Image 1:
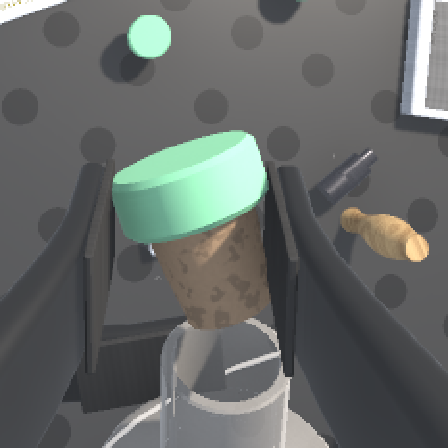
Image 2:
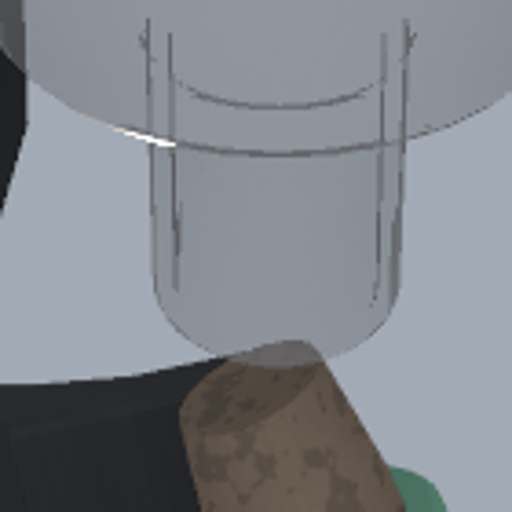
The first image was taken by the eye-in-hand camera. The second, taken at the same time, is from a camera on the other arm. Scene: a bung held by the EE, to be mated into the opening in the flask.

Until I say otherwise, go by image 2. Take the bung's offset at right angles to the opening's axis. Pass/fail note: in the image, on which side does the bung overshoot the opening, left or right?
Left
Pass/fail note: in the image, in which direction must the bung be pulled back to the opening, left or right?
Right
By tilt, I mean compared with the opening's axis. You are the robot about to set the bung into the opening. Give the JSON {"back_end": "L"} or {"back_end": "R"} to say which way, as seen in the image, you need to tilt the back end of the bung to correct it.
{"back_end": "L"}
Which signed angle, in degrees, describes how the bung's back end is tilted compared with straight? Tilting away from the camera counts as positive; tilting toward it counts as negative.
-19°
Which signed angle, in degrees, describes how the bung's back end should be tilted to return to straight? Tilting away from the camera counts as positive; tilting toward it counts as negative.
+19°
